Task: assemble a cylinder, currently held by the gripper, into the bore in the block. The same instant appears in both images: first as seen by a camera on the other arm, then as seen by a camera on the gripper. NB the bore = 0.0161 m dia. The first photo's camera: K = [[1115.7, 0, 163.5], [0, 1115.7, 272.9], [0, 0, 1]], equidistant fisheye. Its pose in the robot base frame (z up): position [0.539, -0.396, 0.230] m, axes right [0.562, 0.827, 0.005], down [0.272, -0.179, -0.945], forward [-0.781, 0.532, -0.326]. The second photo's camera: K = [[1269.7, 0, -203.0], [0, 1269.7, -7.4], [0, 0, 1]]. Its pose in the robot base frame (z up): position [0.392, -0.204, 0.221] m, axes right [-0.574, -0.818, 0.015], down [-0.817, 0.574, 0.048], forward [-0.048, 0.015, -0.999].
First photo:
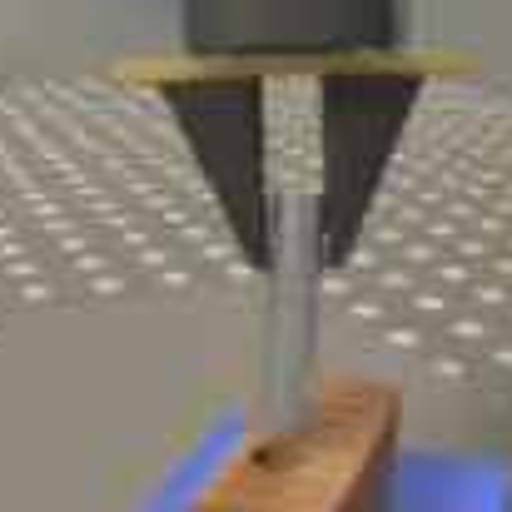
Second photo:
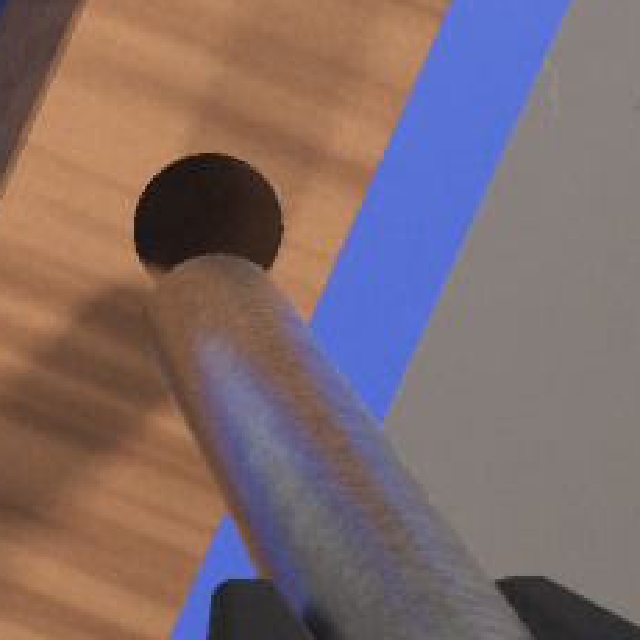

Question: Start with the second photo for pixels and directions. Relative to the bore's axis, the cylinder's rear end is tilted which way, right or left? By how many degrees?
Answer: Left, 2°
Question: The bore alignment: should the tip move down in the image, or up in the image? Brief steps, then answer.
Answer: Tip at (214, 318), bore at (208, 227)
Gap along the axis ≈ 7.1 mm
Pushed straight in, it lands at (191, 297)
Its miss has a component of 69.8 px down in the image
Scale that way ≈ 9.31 px/mm
Offset = 69.8 / 9.31 = 7.5 mm
Answer: Up
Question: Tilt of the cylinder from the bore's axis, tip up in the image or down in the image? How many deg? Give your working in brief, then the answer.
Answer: Tip at (214, 318)
30 mm back along its center line: (325, 507)
If it were straight, that would be at (347, 436)
The difference has a component of 74.9 px down in the image
At about 12.65 px/mm, that's 74.9 / 12.65 = 5.9 mm
Its rear end leans asin(5.9 / 30) = 11° that way, so its tip points up in the image
Answer: Up, 11°
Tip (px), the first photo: (284, 420)
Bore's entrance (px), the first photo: (278, 456)
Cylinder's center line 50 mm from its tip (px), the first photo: (297, 235)
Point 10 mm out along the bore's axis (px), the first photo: (280, 423)
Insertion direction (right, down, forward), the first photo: [0.00, 0.95, 0.33]
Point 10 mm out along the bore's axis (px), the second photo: (242, 251)
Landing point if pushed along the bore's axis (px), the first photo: (283, 443)
